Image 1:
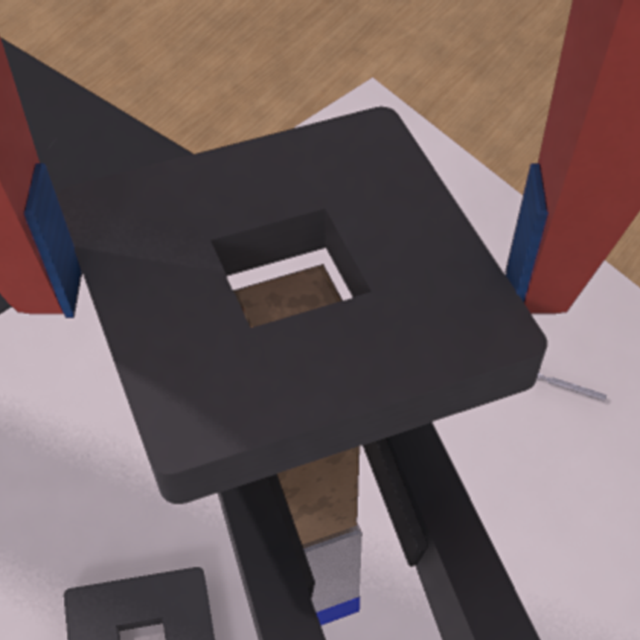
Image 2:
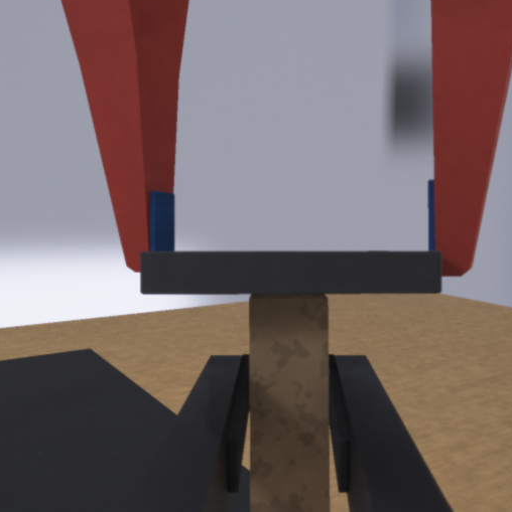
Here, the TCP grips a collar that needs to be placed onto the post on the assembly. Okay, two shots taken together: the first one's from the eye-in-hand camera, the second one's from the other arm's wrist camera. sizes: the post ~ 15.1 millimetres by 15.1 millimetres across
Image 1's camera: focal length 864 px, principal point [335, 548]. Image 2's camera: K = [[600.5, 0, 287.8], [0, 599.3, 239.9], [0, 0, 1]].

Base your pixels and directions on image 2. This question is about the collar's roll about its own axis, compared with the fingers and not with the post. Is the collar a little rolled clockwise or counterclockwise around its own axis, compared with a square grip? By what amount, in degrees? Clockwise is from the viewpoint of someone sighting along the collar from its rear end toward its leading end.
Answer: counterclockwise, 22°
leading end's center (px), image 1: [291, 304]
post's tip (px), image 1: [291, 307]
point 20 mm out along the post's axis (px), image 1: [283, 183]
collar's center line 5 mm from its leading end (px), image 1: [290, 276]
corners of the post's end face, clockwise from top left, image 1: [235, 289], [317, 265], [349, 326], [264, 352]
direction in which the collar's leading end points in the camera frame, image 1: [0.00, 0.47, 0.88]
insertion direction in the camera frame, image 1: [0.00, 0.47, 0.89]
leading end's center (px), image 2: [287, 285]
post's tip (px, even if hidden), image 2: [287, 287]
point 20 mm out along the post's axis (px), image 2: [286, 189]
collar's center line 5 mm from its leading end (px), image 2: [287, 260]
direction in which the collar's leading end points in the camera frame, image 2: [0.00, 1.00, -0.02]
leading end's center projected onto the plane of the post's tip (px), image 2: [287, 287]
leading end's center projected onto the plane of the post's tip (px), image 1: [292, 307]
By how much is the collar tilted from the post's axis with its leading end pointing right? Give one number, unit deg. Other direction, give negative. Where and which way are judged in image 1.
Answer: 0
